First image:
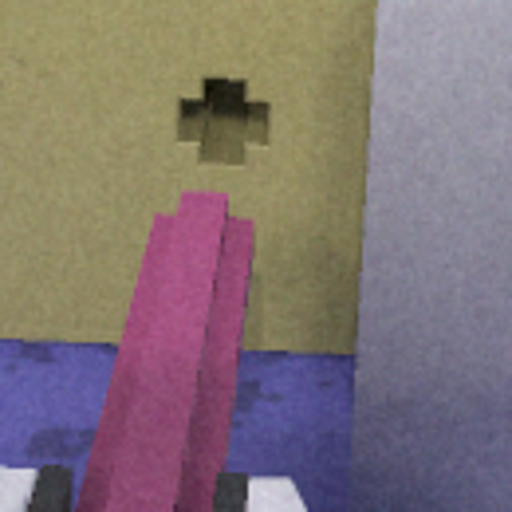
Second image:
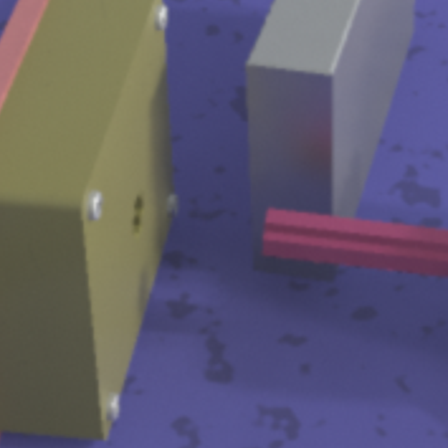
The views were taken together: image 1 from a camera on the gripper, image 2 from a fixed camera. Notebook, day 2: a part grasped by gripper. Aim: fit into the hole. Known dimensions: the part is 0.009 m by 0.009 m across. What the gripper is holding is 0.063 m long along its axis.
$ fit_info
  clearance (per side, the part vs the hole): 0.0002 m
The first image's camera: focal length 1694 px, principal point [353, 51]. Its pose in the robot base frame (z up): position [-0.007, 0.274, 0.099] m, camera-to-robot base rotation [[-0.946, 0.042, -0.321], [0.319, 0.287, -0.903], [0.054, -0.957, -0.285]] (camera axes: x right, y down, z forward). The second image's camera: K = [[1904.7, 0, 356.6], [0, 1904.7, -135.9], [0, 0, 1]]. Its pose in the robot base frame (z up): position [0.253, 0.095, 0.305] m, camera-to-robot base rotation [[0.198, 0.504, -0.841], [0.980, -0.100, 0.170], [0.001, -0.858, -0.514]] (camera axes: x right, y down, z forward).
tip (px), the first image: [204, 237]
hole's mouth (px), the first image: [223, 123]
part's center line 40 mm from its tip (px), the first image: [154, 488]
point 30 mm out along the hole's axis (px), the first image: [201, 233]
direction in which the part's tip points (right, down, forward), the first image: [0.00, -0.33, 0.95]
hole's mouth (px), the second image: [138, 215]
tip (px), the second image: [266, 232]
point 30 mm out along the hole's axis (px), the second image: [282, 227]
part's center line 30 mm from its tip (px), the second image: [411, 249]
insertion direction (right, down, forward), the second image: [-0.99, -0.06, 0.10]
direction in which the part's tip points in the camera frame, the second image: [-0.99, -0.10, 0.08]
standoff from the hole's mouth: 26.7 mm
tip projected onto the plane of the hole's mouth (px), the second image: [139, 221]
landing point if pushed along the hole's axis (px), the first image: [223, 138]

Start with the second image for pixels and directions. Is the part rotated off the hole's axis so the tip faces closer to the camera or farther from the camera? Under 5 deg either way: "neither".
neither

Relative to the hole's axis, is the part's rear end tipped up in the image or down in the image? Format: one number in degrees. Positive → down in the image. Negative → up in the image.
2

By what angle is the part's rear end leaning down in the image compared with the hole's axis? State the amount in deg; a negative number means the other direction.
2

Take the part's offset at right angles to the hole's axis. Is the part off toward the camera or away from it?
away

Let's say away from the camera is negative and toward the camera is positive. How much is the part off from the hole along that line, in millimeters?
-1.2 mm

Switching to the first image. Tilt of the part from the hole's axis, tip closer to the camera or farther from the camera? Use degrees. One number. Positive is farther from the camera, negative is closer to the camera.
-2

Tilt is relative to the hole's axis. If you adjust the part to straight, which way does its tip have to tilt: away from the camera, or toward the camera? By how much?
Away from the camera, 2 degrees
